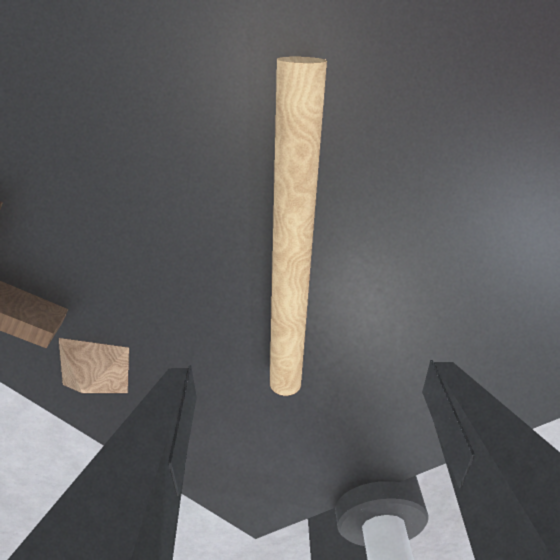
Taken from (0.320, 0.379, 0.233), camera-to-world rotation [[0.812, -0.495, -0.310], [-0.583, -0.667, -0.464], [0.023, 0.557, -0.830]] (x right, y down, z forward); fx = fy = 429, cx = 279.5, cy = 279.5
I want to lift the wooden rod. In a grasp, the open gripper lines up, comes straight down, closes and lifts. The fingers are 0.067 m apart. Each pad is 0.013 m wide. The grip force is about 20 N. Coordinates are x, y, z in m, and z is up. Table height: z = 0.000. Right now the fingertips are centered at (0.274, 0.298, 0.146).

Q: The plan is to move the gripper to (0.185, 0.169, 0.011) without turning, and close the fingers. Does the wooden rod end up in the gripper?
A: No

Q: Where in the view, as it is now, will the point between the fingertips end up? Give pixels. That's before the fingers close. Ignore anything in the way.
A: (290, 390)

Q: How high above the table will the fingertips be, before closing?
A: 0.011 m
